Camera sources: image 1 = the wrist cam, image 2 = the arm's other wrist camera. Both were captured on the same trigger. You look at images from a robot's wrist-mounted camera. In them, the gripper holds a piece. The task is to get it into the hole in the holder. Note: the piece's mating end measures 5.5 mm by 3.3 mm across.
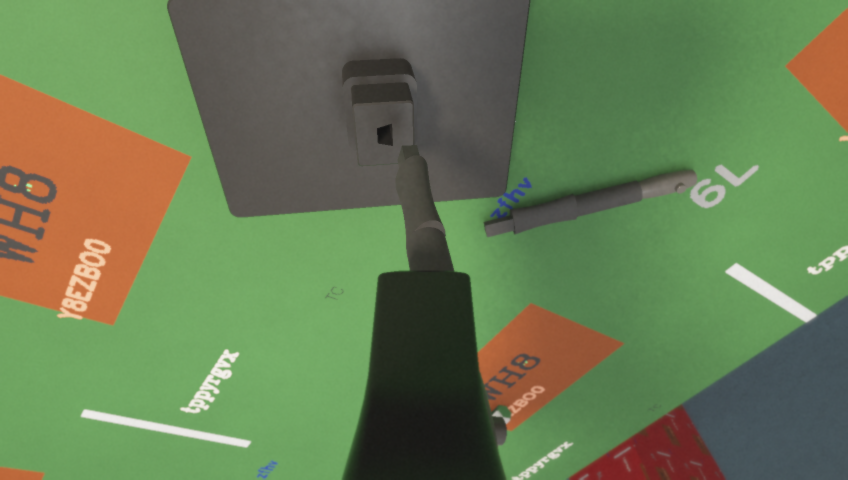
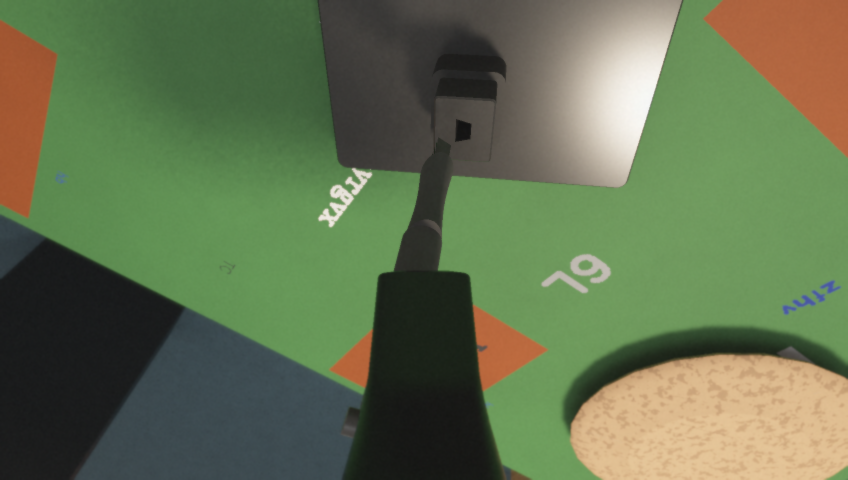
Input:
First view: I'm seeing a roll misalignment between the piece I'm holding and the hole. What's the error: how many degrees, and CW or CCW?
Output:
17° CW
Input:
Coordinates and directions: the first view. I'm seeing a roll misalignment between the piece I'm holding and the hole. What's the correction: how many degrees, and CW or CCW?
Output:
17° CCW
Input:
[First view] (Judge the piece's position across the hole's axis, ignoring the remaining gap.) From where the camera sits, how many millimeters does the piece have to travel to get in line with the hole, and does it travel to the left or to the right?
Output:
4.1 mm, to the left
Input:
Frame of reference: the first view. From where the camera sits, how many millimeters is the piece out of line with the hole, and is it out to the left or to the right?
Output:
4.1 mm, to the right
